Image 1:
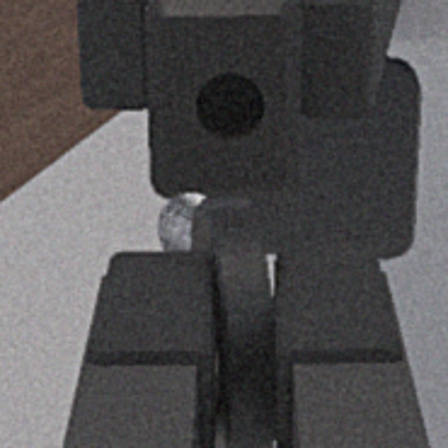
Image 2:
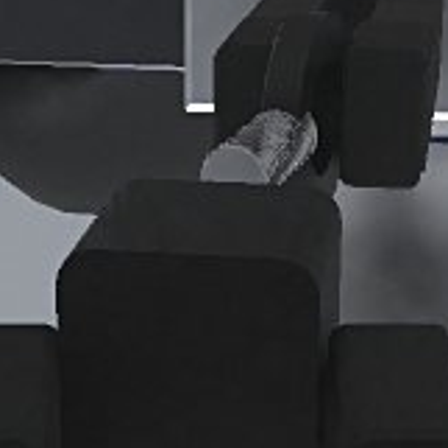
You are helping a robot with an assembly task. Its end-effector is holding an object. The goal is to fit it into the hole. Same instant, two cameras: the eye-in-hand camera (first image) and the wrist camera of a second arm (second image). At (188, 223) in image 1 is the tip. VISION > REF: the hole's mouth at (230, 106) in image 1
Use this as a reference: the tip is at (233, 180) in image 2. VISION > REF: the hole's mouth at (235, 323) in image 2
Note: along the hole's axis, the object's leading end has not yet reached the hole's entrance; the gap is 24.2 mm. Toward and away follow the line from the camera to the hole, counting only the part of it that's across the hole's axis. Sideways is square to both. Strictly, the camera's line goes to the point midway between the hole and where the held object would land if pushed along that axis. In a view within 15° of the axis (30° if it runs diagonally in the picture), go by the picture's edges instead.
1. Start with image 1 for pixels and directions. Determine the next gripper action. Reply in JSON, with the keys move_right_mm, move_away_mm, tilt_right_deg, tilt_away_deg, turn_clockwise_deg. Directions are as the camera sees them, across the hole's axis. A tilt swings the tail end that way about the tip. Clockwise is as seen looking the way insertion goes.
{"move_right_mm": 3.4, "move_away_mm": -3.9, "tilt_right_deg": -9, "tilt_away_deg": 1, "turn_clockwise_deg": 0}
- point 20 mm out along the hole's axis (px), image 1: (229, 168)
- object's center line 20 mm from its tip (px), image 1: (223, 312)
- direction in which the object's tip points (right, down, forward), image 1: [-0.17, -0.36, 0.92]
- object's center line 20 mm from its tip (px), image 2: (296, 125)
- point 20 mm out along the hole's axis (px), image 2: (269, 239)
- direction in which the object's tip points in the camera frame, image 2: [-0.32, 0.34, -0.88]
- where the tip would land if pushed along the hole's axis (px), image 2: (185, 272)
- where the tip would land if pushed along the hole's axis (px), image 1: (195, 141)
